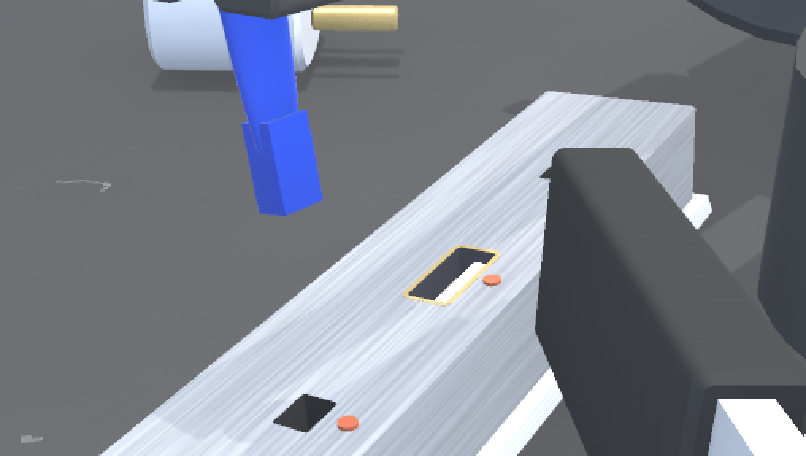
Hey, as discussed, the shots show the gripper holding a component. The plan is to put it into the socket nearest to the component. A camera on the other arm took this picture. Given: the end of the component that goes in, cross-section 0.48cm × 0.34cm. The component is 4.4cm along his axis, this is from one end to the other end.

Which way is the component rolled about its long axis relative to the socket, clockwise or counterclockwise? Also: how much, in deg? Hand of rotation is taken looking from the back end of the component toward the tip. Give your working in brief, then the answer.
Across its tip, its midline runs from [272, 215] to [310, 199]
Matched to the socket, that would run from [275, 215] to [306, 199]
So it's rolled about 9° clockwise
=> Clockwise, 9°

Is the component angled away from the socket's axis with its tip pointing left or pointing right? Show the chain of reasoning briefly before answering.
Tip at [291, 207]
10 mm back along its center line: [270, 95]
If it were straight, that would be at [277, 99]
The difference has a component of 6.9 px left
At about 11.78 px/mm, that's 6.9 / 11.78 = 0.6 mm
Its back end leans asin(0.6 / 10) = 3° that way, so its tip points right
=> Right

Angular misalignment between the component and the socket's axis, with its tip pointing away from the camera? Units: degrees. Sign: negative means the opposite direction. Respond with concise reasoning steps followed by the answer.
If it were straight, the component would be seen about 65° from end-on
It's seen about 76° from end-on
Its back end leans 76 - 65 = 11° away from the camera, so its tip points towards the camera
=> -11

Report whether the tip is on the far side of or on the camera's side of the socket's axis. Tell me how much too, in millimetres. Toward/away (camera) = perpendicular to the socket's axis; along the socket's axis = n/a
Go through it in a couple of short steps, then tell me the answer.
Tip at [291, 207], socket at [305, 412]
Gap along the axis ≈ 21.2 mm
Pushed straight in, it lands at [316, 408]
Its miss has a component of 2.6 px away from the camera
Scale that way ≈ 5.92 px/mm
Offset = 2.6 / 5.92 = 0.4 mm
=> Far side, 0.4 mm

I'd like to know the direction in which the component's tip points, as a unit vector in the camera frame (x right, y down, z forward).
[0.19, 0.94, 0.27]

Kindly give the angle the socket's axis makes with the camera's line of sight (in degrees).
56°
